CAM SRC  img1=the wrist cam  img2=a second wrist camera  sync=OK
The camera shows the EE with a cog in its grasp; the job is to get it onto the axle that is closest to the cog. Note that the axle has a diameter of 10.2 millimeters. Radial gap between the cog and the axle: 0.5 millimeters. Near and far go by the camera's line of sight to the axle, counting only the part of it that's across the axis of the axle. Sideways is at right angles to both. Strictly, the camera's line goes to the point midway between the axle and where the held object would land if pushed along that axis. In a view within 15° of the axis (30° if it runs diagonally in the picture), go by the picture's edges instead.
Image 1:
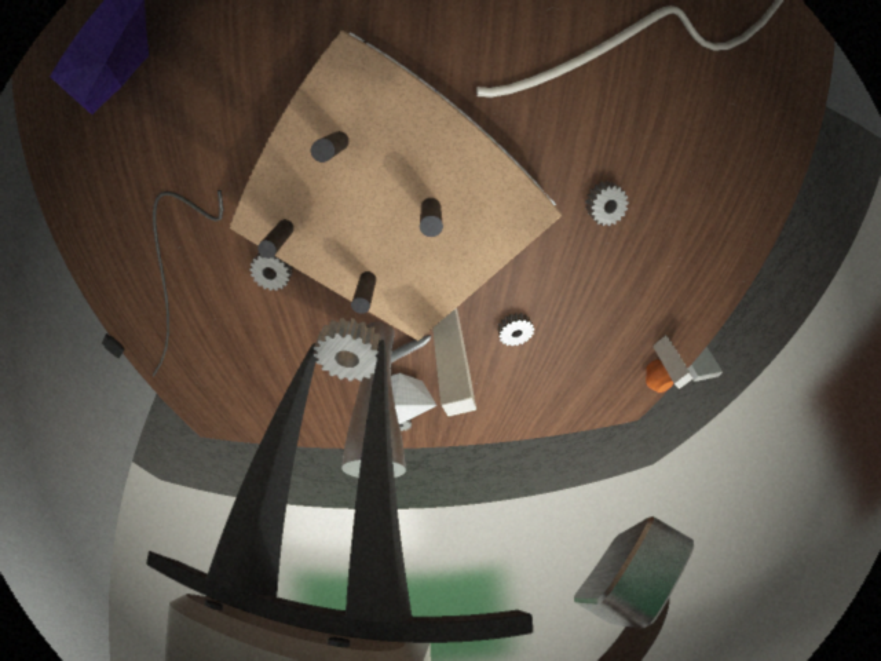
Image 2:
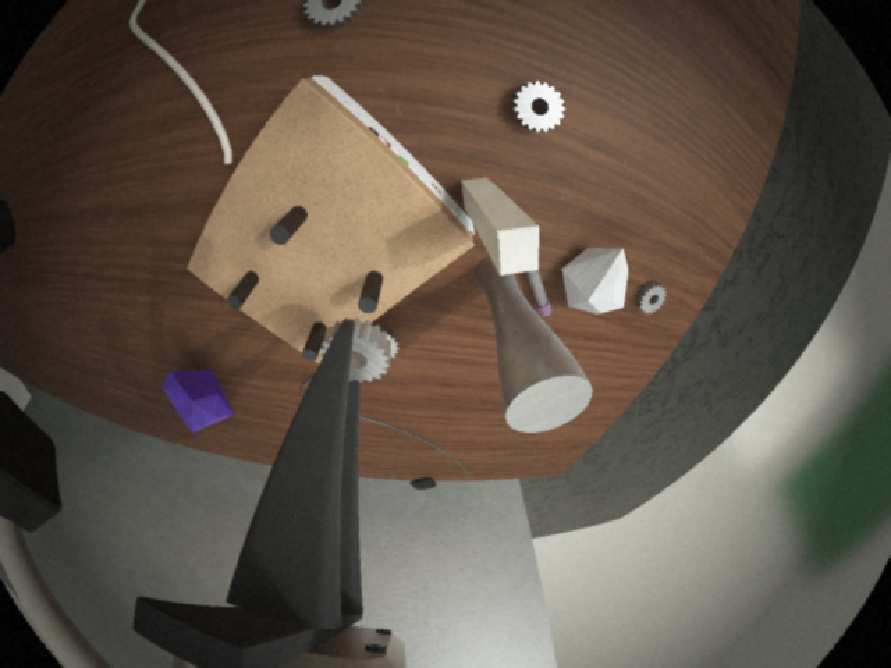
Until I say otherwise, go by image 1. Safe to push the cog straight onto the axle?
Yes. It's lined up and straight, so slide it straight on.
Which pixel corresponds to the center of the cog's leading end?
[350, 343]
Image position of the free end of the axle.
[360, 305]
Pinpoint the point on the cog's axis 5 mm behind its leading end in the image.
[348, 351]
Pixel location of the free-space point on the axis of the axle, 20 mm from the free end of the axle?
[354, 332]
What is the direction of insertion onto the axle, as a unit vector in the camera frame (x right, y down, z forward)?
[-0.02, -0.69, 0.73]
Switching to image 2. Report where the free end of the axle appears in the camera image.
[367, 305]
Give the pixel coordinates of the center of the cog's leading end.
[358, 343]
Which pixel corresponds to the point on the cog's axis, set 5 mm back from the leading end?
[356, 351]
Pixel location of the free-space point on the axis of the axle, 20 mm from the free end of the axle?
[360, 332]
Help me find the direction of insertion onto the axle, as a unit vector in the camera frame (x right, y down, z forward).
[-0.02, -0.69, 0.73]
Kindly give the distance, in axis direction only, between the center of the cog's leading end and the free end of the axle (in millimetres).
27.3 mm
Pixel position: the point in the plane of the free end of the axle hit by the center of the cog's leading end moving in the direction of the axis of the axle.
[367, 306]
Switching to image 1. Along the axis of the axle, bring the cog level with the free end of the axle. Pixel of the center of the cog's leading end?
[360, 305]
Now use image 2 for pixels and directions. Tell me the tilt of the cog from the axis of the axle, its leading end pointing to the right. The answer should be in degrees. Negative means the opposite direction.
0
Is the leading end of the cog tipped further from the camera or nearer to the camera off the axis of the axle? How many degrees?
0°
